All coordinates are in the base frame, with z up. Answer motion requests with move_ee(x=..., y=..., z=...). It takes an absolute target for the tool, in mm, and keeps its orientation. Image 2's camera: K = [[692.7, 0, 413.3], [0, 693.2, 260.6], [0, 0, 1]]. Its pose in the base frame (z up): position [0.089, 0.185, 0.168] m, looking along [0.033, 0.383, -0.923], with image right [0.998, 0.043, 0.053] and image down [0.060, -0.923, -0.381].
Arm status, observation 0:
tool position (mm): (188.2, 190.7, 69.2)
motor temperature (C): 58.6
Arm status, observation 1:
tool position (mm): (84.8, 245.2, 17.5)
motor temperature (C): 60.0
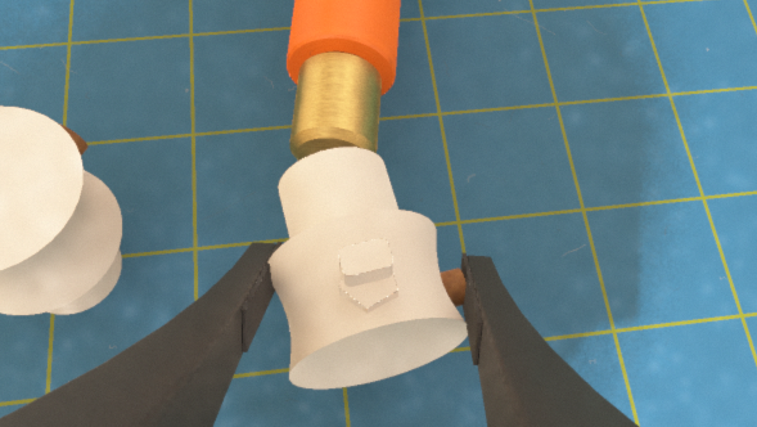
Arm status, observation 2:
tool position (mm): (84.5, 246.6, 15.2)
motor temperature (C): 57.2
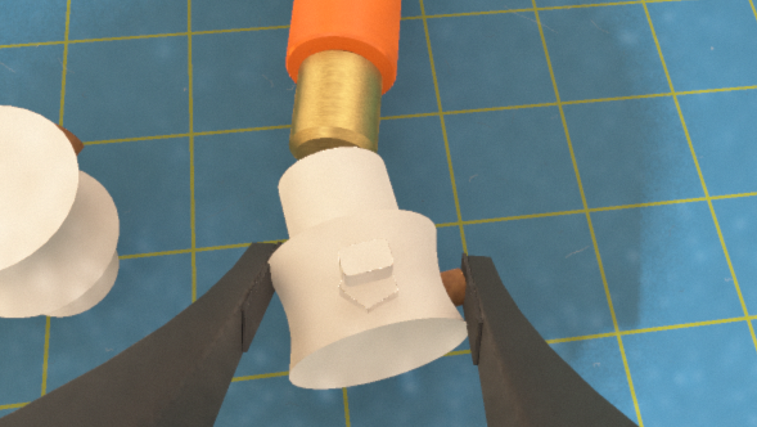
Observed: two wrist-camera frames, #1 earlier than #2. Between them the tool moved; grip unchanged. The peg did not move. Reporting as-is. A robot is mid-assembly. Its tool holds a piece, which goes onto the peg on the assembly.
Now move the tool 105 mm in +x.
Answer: move_ee(x=189.5, y=246.6, z=15.2)
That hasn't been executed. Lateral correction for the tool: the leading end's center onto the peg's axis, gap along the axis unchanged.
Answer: move_ee(x=84.4, y=246.6, z=18.0)
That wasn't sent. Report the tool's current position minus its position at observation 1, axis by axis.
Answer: (-0.3, 1.4, -2.3)
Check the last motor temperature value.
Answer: 57.2 C
